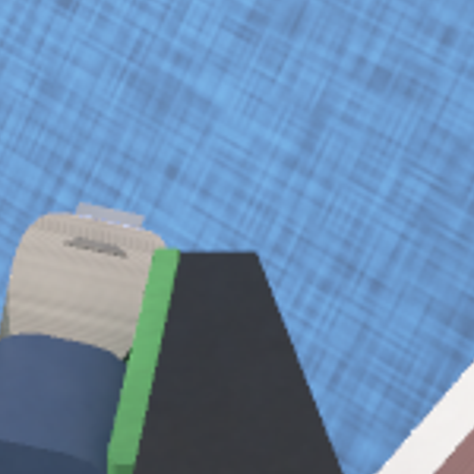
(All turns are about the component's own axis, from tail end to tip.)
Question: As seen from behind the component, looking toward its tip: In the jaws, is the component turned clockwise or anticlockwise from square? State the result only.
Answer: clockwise

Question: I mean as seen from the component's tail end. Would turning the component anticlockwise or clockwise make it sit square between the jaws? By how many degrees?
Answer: anticlockwise, 12.7 degrees

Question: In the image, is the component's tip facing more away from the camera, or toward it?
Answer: away

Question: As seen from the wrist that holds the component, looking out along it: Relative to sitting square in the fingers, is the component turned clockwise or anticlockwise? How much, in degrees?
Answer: clockwise, 12.7 degrees

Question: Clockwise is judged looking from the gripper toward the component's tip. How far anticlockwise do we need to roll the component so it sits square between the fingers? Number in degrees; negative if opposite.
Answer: 12.7
